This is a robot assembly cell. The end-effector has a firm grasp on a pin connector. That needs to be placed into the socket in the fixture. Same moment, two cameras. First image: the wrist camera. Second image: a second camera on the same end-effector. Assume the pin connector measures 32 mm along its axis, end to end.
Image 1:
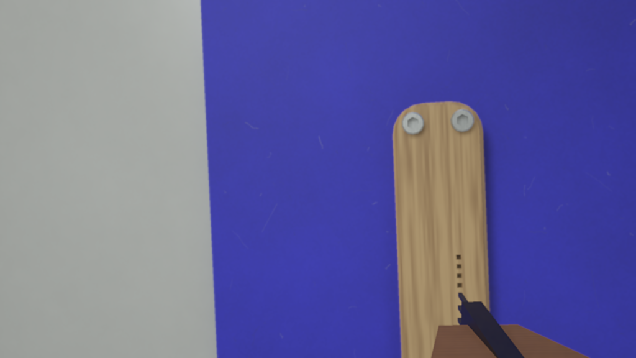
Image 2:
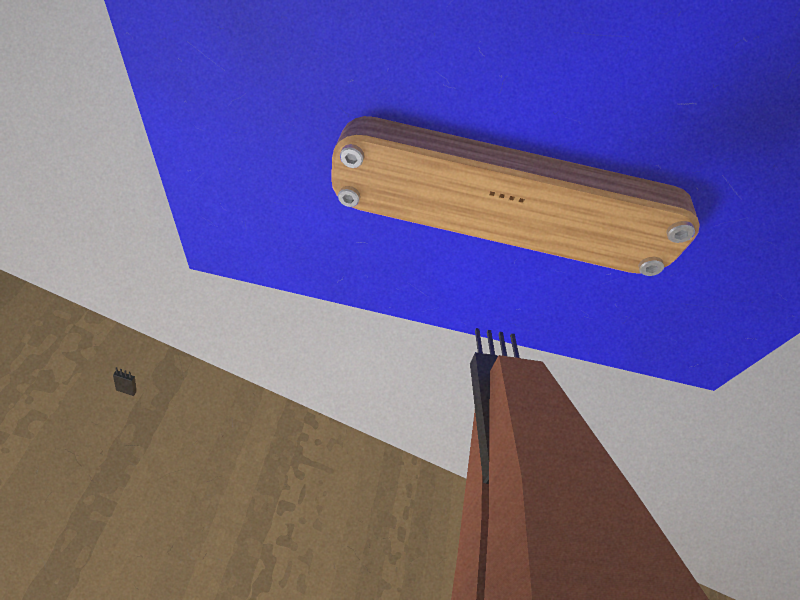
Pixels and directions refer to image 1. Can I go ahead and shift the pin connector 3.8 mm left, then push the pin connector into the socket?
No. That move goes the wrong way. Swing the pin connector's tail end 9° left and 7° toward the top of the picture, pivoting on its tip. Roll it 2° counterclockwise, as seen from its tail end. Shift the pin connector 3.8 mm right. Then slide it straight in.
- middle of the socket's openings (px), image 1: [459, 271]
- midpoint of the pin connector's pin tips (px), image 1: [459, 313]
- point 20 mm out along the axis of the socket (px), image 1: [467, 288]
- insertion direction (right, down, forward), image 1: [0.17, -0.02, 0.99]
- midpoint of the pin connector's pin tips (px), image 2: [494, 332]
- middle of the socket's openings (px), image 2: [506, 197]
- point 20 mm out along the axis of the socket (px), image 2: [503, 252]
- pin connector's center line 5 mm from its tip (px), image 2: [497, 350]
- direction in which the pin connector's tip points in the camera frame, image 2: [0.03, -0.69, 0.72]
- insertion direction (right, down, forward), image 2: [0.18, -0.77, 0.62]
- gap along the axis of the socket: 39.7 mm
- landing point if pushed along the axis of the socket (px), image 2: [502, 208]
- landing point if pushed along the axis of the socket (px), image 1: [444, 271]
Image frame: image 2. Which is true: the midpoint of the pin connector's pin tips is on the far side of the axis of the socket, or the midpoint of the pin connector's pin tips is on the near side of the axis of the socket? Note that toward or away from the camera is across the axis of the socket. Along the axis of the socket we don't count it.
far side
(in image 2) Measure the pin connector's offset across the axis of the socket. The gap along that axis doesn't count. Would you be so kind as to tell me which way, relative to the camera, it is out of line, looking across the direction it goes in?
Away from the camera
